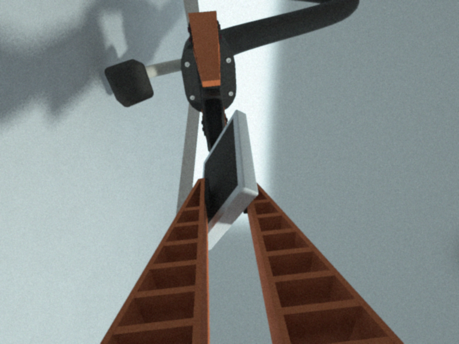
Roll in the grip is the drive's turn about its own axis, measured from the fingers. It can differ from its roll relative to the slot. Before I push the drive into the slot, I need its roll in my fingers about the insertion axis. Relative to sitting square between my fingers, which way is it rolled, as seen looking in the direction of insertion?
Clockwise
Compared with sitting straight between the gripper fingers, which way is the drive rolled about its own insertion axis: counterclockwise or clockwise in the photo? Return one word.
clockwise
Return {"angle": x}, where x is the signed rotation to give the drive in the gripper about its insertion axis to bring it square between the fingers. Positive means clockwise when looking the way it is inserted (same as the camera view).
{"angle": -32}
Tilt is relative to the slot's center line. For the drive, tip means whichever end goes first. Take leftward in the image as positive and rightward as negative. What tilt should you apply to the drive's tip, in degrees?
5°
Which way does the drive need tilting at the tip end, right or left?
Left
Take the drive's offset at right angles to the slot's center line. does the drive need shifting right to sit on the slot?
no
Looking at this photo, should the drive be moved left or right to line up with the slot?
It should be moved left.
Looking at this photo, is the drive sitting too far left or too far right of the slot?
It's sitting too far right.
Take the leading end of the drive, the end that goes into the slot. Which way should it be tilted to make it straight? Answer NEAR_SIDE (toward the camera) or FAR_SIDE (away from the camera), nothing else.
FAR_SIDE
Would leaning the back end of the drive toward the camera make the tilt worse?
No
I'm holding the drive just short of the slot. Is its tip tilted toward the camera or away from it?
Toward the camera.
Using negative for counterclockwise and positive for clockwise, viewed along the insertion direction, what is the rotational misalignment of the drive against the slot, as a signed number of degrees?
+32°
